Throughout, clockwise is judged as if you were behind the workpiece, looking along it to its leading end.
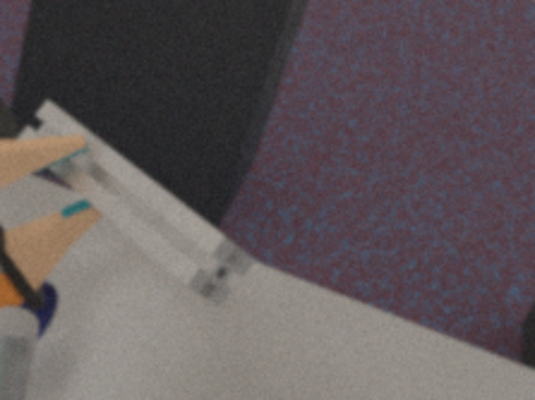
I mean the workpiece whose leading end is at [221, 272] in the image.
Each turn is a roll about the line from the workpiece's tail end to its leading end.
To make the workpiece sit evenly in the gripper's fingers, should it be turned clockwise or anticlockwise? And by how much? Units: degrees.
anticlockwise, 18°
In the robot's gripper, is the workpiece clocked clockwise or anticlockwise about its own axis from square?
clockwise
